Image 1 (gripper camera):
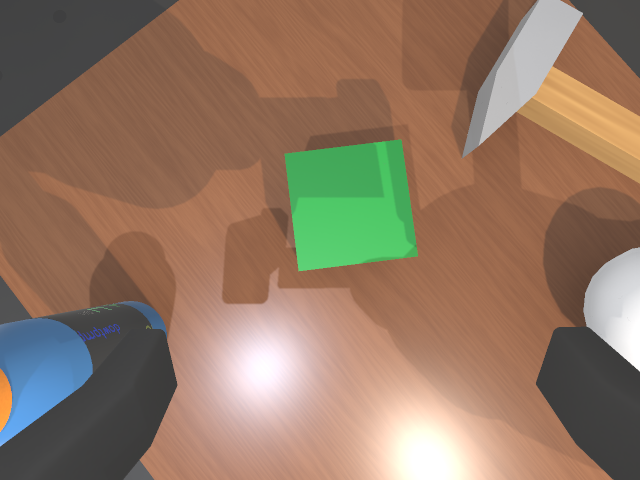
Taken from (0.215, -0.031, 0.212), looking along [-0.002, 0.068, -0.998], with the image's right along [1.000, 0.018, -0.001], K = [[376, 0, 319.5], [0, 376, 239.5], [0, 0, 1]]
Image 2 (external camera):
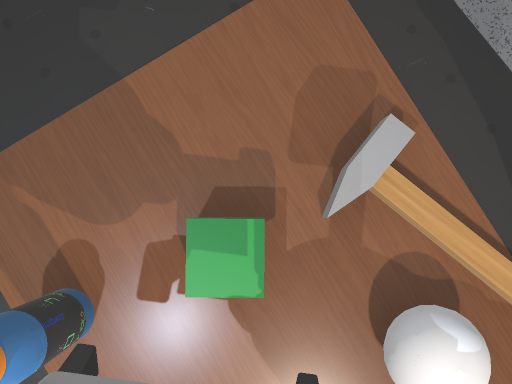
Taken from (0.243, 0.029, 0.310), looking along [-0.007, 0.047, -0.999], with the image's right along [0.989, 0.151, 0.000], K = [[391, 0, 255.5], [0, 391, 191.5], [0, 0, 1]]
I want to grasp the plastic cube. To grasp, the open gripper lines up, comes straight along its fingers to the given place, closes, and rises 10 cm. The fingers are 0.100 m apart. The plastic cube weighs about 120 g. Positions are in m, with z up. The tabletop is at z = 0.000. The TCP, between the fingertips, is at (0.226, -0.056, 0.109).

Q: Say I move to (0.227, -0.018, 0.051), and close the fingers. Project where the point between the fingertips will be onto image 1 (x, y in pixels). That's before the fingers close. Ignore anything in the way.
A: (348, 235)

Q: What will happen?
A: It's held firmly, and lifts cleanly.

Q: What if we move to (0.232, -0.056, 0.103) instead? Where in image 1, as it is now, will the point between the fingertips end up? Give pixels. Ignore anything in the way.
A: (377, 354)

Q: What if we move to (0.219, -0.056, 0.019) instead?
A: (325, 314)
